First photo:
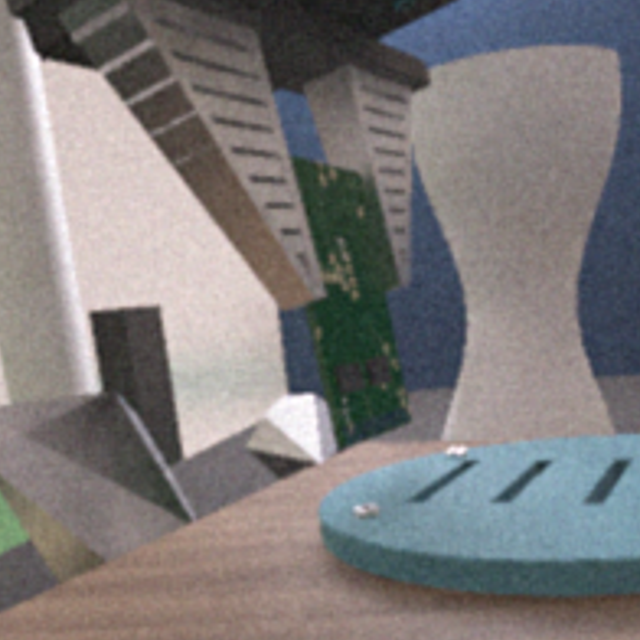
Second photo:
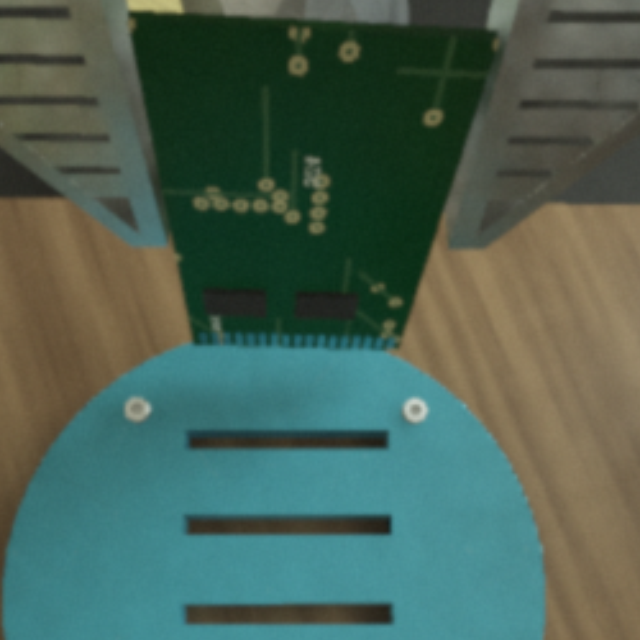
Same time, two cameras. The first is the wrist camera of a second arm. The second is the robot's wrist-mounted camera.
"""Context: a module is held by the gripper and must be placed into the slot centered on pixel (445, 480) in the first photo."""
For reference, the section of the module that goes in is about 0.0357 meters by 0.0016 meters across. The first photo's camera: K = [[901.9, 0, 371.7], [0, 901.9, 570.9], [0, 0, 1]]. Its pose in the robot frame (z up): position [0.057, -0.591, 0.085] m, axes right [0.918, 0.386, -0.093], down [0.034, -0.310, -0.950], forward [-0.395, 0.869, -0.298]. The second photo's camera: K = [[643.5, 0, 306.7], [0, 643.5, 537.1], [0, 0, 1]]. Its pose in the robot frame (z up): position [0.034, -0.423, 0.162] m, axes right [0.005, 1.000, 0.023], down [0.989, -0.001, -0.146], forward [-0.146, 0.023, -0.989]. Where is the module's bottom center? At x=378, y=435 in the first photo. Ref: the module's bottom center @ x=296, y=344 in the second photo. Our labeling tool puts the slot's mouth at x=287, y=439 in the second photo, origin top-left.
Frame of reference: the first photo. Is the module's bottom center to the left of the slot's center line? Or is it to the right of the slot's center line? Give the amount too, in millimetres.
left, 12.9 mm

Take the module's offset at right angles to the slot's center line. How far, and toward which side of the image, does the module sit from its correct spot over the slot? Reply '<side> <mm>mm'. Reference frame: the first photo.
left 12.9mm

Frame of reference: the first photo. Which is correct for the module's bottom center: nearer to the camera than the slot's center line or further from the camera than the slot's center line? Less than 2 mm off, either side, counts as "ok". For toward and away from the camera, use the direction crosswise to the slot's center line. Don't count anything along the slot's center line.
further

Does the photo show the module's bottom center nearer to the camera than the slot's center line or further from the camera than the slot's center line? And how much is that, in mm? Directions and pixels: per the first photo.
further, 6.8 mm

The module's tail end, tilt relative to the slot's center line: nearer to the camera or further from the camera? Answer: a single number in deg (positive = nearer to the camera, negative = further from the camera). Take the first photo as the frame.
-5

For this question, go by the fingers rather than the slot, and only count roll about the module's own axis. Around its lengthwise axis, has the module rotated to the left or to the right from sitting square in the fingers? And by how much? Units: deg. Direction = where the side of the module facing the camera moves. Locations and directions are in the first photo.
0 degrees

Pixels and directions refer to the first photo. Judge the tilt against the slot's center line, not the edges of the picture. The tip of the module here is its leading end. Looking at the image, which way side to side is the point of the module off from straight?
Right

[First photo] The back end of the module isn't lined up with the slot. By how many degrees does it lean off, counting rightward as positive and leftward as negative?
-7°
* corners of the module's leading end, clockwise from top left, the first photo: x=336, y=451, x=406, y=424, x=413, y=422, x=344, y=449
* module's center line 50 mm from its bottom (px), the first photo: x=322, y=180
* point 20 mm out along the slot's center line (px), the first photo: x=438, y=378
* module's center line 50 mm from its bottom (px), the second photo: x=313, y=57
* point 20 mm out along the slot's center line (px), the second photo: x=286, y=401
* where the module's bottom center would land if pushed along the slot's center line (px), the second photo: x=296, y=365
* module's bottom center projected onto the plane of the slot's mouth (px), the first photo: x=382, y=478

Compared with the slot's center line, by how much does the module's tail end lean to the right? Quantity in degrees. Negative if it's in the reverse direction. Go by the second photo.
2
